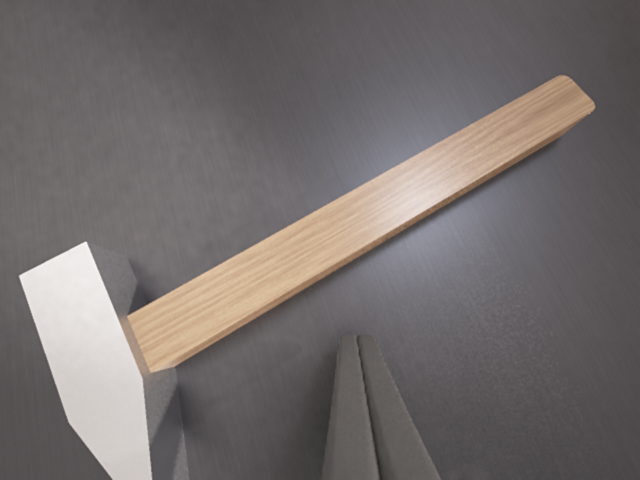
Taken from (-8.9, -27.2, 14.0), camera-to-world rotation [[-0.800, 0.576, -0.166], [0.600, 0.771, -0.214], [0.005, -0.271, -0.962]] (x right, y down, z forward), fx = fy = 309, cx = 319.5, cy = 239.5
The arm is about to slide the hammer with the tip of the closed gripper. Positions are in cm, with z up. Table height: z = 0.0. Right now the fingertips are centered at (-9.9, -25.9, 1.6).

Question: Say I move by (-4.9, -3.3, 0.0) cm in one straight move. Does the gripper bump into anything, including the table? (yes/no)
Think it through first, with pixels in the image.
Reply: Path of the gripper's tip: (356, 338) to (397, 202)
Height above the table: 1.6 cm to 1.6 cm
After 3.9 cm, a finger hits the hammer at (369, 243).
Answer: yes
